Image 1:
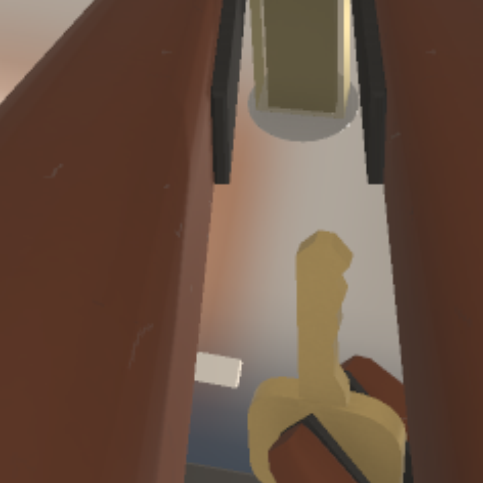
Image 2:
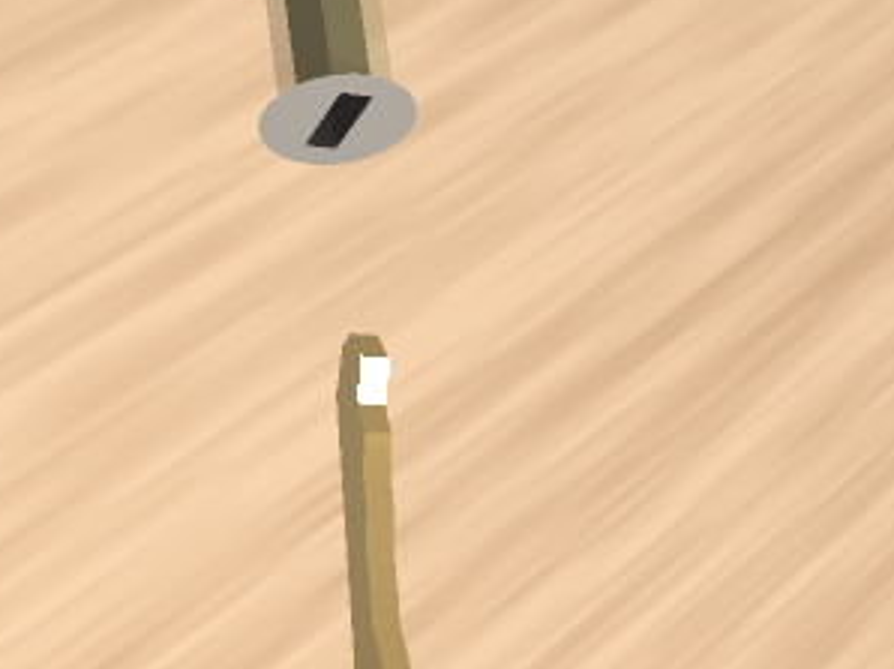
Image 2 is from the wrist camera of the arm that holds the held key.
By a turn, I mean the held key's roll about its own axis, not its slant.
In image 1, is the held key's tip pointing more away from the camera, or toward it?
toward
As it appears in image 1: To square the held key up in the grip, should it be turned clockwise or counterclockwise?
clockwise
